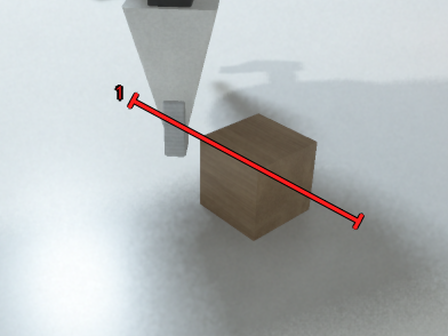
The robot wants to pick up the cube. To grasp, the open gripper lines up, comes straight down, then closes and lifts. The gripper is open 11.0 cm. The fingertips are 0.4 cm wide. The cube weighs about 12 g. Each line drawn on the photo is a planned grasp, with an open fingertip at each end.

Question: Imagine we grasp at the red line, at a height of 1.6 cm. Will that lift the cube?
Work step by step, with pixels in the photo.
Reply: Open fingertips: [133, 100] and [358, 221]
Way in: clear.
The fingers overlap it by 1.1 cm from their tips.
Width at the pads: 2.6 cm
Once gripped, the pads press on it head-on.
Weight: about 12 g
Center of mass: [256, 174], 0.0 cm horizontally from the middle of where it's gripped
The pads can hold that.
Answer: Yes.
